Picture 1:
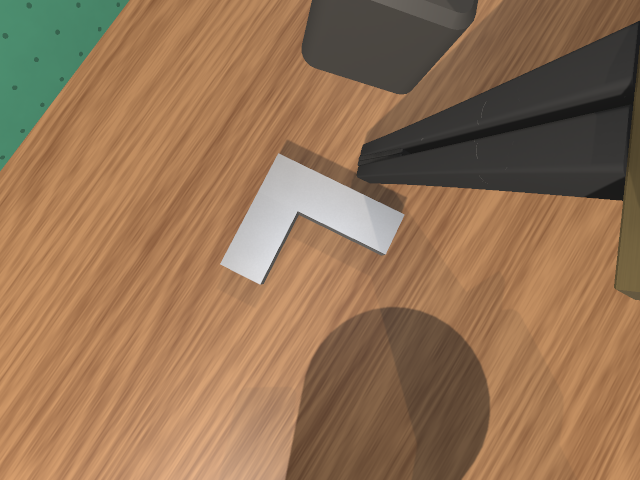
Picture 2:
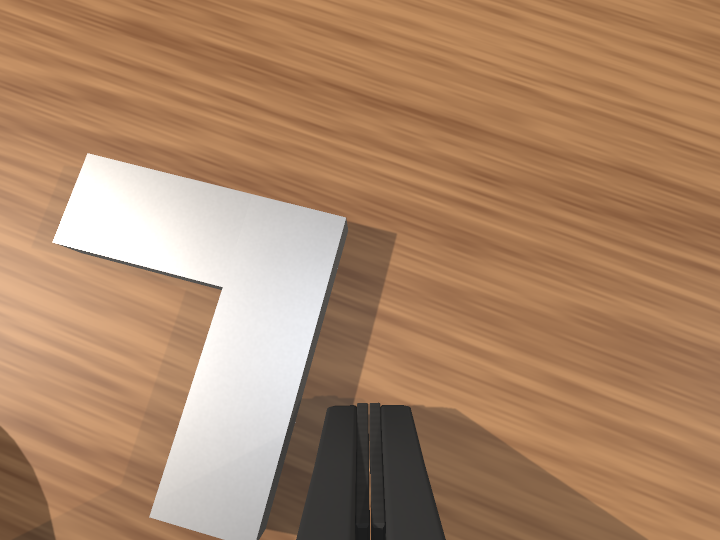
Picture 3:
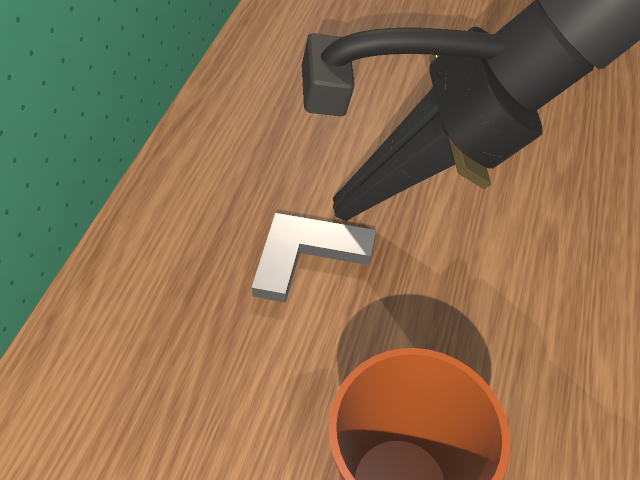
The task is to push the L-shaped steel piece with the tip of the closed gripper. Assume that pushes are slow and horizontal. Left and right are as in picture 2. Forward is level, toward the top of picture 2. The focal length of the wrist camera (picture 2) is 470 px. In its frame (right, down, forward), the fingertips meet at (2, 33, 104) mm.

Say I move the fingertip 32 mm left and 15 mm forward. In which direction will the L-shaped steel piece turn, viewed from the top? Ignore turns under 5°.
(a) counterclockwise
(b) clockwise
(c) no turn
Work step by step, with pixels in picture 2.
The push goes from (369, 419) to (226, 350).
In picture 2, it goes mostly left.
The center of mass is at (222, 308).
The push's line passes below the center of mass.
Pushing left, below the center of mass, turns it clockwise.
Answer: b

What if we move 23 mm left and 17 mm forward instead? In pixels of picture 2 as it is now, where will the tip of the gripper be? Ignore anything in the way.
(268, 341)
